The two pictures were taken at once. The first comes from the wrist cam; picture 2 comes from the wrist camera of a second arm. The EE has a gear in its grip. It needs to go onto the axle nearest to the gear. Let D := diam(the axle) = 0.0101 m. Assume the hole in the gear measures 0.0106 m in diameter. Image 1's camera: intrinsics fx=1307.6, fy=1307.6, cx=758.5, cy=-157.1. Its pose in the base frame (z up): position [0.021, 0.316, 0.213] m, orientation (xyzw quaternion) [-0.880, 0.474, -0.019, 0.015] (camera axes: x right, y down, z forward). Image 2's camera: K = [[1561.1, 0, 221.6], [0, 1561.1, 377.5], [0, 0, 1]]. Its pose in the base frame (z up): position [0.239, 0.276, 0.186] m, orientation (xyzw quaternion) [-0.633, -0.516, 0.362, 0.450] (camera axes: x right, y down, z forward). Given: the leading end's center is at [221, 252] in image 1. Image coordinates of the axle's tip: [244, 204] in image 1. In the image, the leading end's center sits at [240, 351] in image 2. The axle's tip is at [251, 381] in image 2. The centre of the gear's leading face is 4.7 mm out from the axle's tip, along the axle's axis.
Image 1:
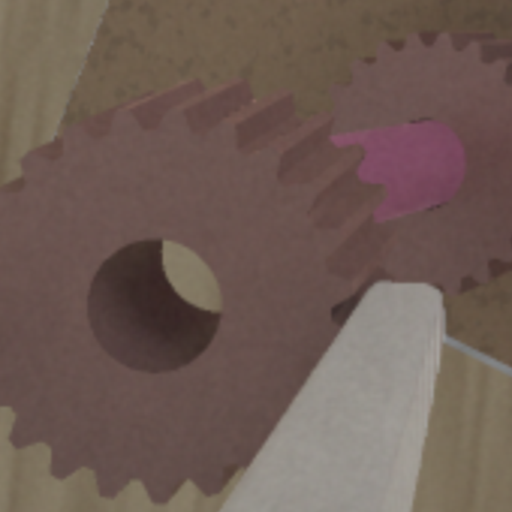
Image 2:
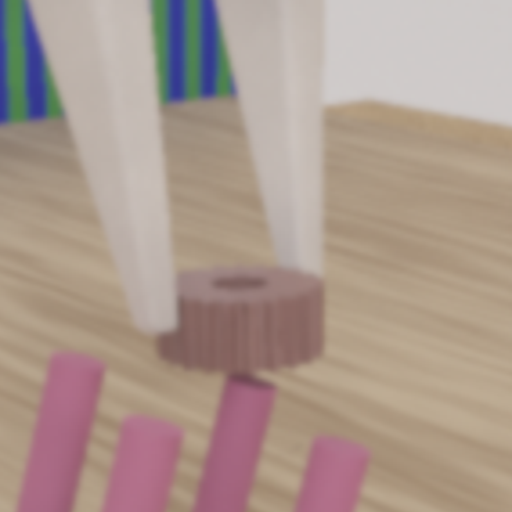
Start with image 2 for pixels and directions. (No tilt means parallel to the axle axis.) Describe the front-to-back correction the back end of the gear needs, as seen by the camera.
Leaning away from the camera

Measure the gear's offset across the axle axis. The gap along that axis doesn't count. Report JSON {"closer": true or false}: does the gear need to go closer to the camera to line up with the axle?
{"closer": true}

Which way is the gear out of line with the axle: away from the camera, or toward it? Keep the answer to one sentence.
It is out of line away from the camera.

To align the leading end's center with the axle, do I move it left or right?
Right

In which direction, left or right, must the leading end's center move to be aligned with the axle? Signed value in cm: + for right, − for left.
0.34

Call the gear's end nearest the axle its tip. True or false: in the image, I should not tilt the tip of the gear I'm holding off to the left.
False

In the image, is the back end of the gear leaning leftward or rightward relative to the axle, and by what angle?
Leftward, 15°
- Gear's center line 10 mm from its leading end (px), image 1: [171, 292]
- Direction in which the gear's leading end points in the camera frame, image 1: [-0.01, -0.01, 1.00]
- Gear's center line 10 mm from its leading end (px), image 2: [239, 299]
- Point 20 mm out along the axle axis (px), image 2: [278, 278]
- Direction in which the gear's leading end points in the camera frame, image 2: [0.02, 0.96, 0.29]
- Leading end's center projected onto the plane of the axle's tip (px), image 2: [234, 375]
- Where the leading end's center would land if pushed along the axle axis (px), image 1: [253, 243]

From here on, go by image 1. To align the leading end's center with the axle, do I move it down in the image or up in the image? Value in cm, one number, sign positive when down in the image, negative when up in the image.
-0.36
